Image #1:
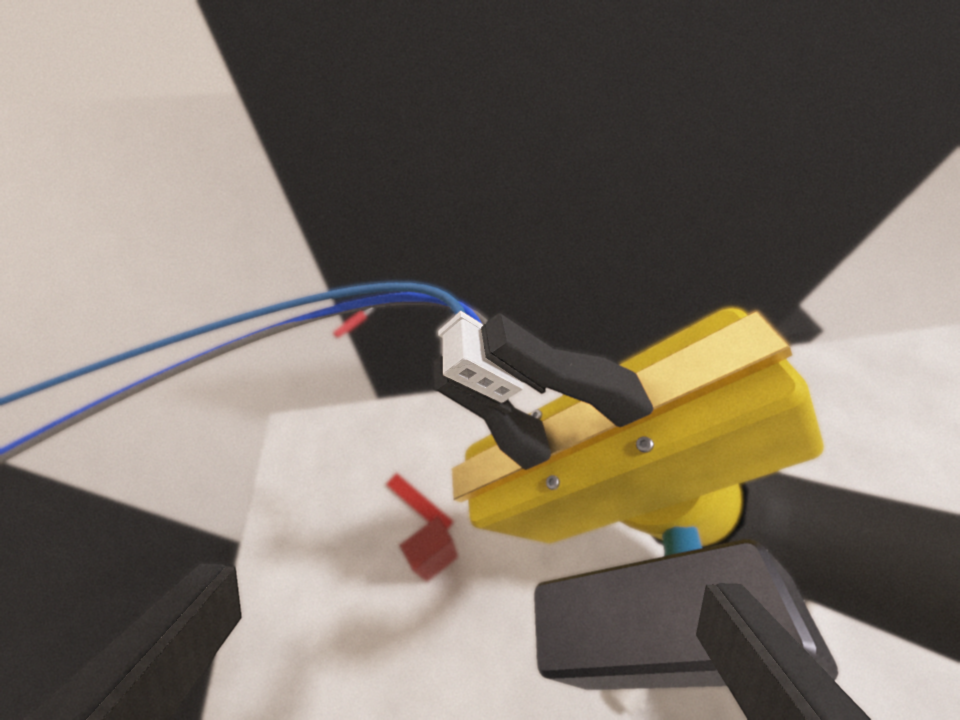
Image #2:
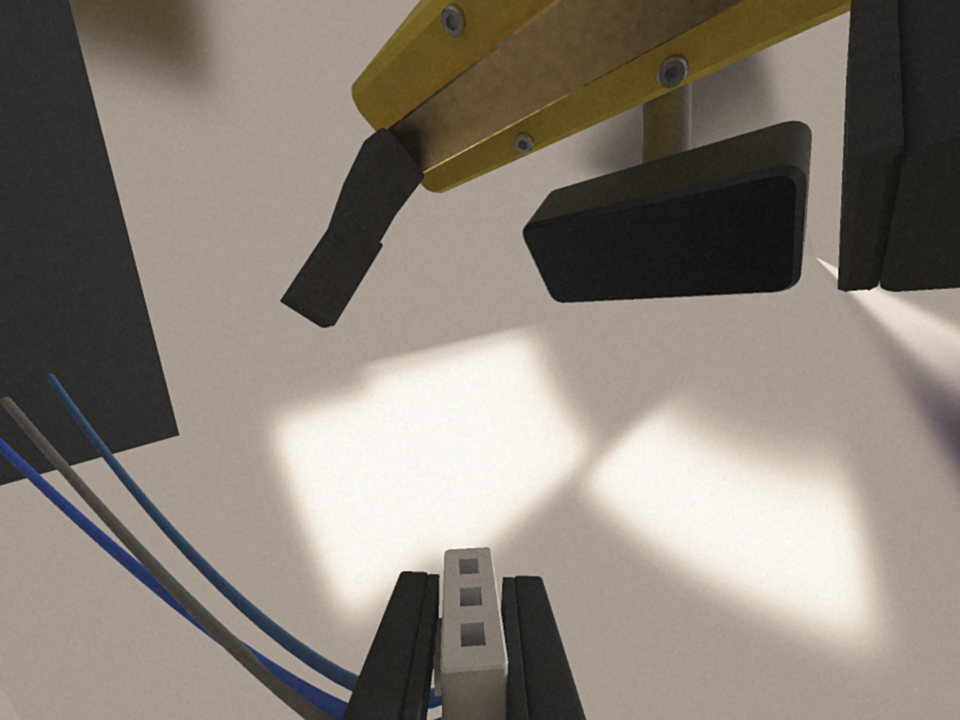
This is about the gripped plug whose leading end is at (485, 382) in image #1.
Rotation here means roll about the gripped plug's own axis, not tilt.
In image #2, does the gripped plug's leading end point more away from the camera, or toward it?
Toward
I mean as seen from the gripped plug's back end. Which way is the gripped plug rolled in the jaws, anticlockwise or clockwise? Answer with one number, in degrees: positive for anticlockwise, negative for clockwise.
-5
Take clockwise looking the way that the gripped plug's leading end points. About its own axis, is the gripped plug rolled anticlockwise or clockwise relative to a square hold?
Clockwise
